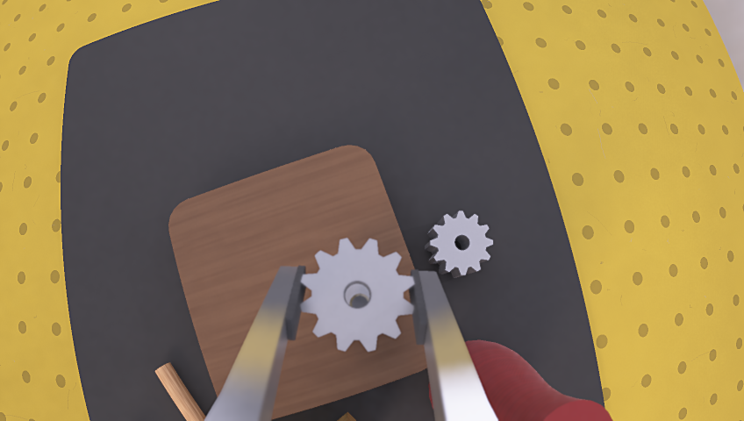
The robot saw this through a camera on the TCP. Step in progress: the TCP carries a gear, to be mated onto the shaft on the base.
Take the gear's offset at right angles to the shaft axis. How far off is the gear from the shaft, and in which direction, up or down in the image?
2.3 mm up
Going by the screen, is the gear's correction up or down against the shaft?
The correction is down on the screen.
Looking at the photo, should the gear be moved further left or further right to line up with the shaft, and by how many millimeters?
Further right, 0.8 mm
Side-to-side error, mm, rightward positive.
-0.8 mm
